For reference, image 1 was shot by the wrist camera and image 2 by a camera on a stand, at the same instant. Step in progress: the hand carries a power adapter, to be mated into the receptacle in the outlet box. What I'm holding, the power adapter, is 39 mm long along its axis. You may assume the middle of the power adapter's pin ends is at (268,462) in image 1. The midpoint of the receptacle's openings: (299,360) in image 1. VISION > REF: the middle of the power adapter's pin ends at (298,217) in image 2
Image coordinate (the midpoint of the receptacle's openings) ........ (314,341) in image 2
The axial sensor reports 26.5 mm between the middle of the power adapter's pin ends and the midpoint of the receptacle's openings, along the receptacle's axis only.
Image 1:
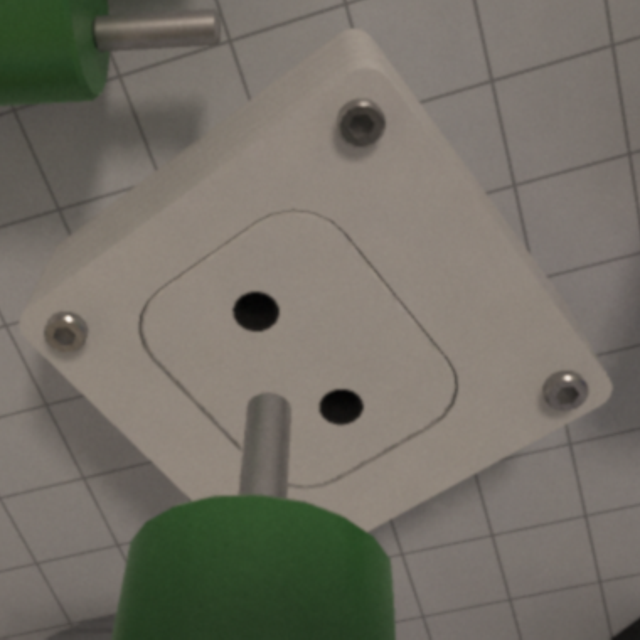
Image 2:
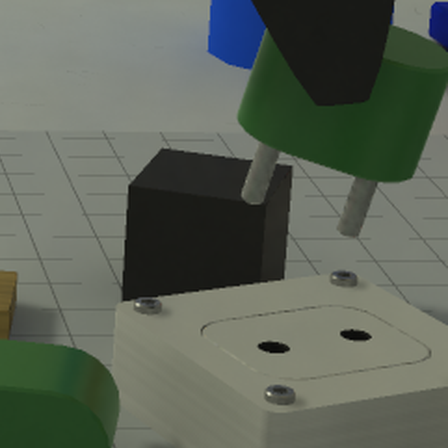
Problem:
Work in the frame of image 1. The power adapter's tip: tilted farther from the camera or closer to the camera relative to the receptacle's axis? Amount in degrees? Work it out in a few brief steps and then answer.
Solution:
If it were straight, the power adapter would be seen about 40° from end-on
It's seen about 54° from end-on
Its tail end leans 54 - 40 = 14° farther from the camera, so its tip points closer to the camera
=> 14° closer
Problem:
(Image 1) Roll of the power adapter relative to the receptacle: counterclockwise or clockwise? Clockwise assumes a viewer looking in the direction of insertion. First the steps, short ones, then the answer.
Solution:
Across its tip, its midline runs from (249,461) to (288,463)
Matched to the receptacle, that would run from (253,469) to (284,456)
So it's rolled about 38° clockwise
=> clockwise
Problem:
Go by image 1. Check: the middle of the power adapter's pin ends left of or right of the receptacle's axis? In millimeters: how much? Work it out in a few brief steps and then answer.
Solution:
Tip at (268,462), receptacle at (299,360)
Gap along the axis ≈ 26.5 mm
Pushed straight in, it lands at (270,329)
Its miss has a component of 28.7 px left
Scale that way ≈ 7.53 px/mm
Offset = 28.7 / 7.53 = 3.8 mm
=> 3.8 mm left
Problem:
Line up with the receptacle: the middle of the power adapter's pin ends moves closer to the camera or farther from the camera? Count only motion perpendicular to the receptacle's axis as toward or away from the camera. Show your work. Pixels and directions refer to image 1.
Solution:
Image 1: tip at (268,462), receptacle at (299,360)
Image 2: tip at (298,217), receptacle at (314,341)
Let g be the gap along the axis, d the offset away from image 1's camera, and s the offset to the right in image 1
s ≈ -3.8 mm
In image 1 it looks 10.5 mm out along the axis: 0.56 g + 0.83 d + 0.02 s = 10.5
In image 2 it looks 23.3 mm out along the axis: 0.93 g + 0.36 s = 23.3
Solving: g = 26.5 mm, d = -5.2 mm
=> farther
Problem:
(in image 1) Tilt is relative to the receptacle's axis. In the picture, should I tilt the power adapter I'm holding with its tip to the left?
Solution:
Yes
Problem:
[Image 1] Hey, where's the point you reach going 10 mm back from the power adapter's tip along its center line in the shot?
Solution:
(263,548)
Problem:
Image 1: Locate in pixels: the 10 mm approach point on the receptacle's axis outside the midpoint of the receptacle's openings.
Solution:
(301,405)
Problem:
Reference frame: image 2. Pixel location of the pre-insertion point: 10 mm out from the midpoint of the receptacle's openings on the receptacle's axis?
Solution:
(318,293)
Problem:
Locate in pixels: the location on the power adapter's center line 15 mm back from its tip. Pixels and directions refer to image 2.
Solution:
(323,147)
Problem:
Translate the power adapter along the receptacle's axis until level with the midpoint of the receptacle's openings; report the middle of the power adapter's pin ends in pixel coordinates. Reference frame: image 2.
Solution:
(288,345)
